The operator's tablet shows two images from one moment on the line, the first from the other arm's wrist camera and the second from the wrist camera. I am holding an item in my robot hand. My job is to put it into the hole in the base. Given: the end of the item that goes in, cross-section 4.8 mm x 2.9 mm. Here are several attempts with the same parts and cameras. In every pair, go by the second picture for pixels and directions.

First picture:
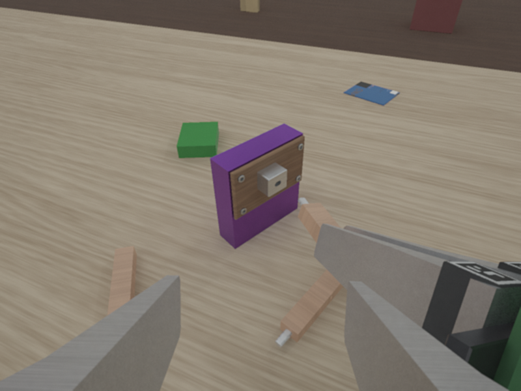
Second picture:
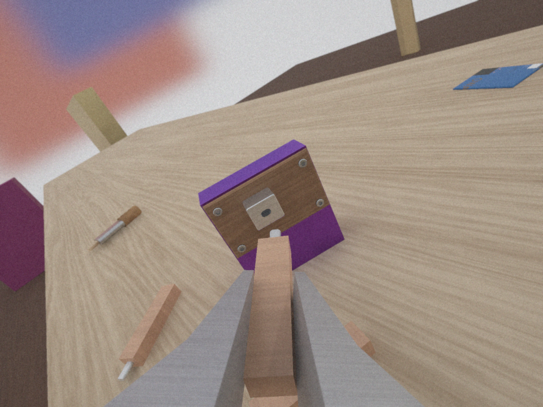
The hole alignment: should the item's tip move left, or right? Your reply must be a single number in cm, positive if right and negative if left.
+0.16
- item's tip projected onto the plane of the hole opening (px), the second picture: (262, 212)

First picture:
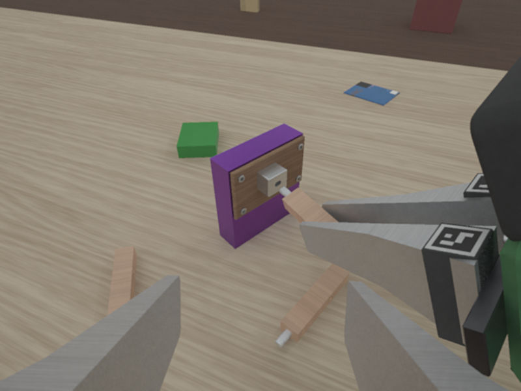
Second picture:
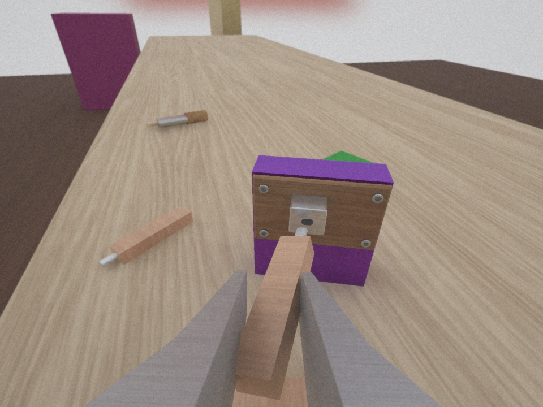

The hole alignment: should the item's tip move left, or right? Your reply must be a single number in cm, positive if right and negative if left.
+0.20
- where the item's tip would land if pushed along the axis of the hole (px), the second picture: (302, 221)

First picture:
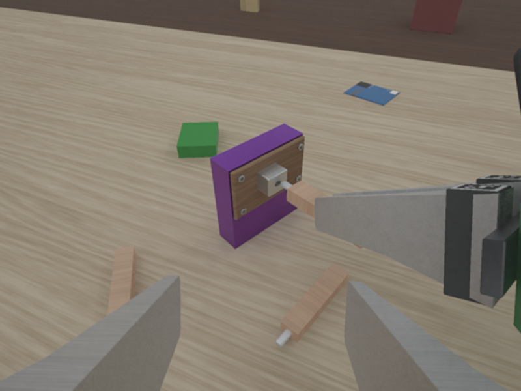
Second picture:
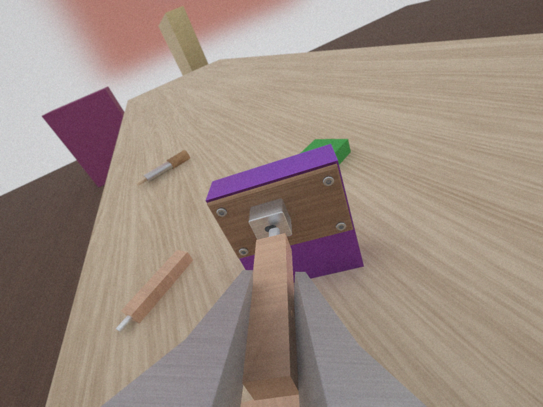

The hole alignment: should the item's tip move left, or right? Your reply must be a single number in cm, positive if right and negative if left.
-0.17
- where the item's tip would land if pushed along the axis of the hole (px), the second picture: (274, 226)

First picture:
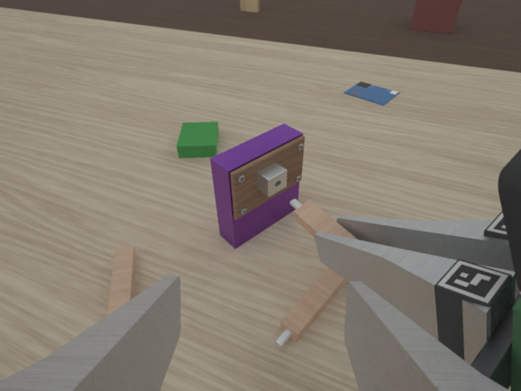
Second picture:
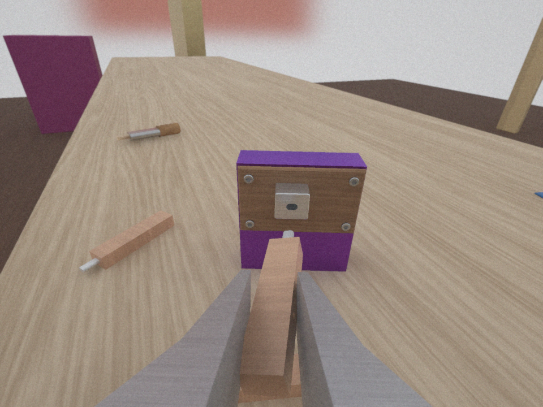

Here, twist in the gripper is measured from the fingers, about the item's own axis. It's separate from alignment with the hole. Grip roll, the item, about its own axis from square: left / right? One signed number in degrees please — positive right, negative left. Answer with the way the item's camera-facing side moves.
-13.0

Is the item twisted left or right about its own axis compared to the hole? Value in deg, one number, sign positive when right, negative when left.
-13.0

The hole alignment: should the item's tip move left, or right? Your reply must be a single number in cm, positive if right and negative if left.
+0.21
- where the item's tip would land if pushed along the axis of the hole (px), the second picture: (287, 214)
